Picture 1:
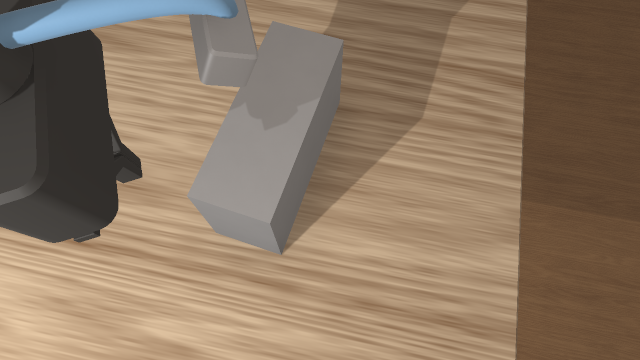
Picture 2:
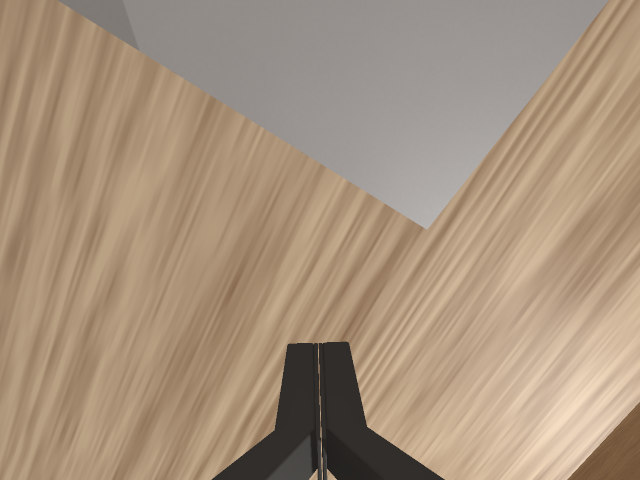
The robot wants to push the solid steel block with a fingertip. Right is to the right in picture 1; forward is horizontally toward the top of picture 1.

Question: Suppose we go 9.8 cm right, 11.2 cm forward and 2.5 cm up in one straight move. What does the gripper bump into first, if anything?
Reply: Nothing
